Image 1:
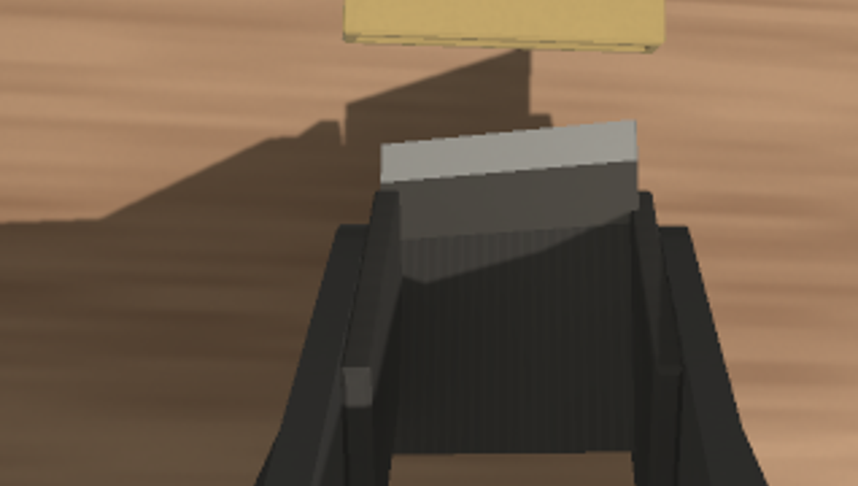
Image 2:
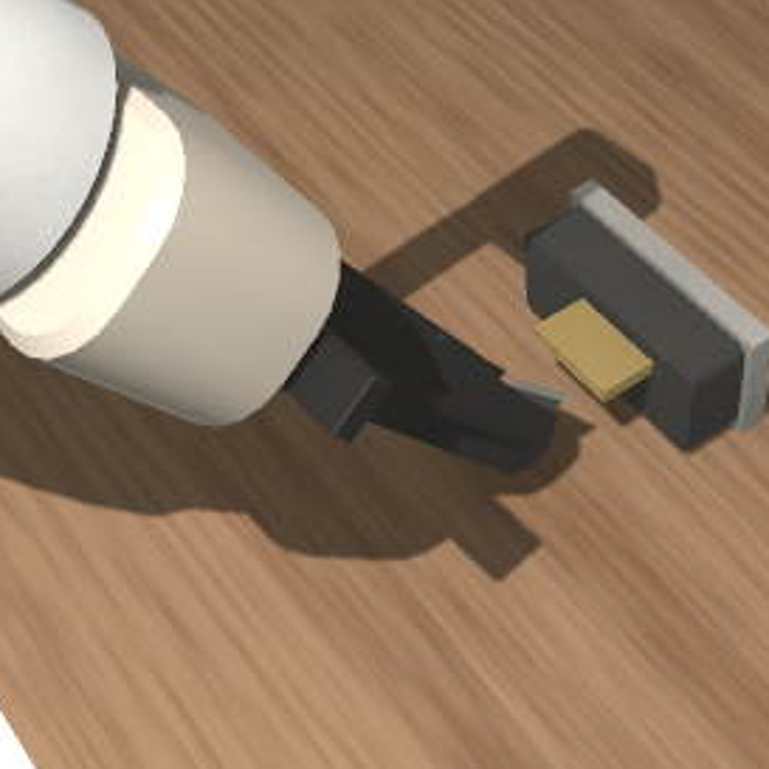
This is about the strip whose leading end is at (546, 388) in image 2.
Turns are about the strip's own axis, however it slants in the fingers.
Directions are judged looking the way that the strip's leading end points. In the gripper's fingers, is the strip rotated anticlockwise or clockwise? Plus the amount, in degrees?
anticlockwise, 24 degrees
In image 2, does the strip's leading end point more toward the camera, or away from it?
away
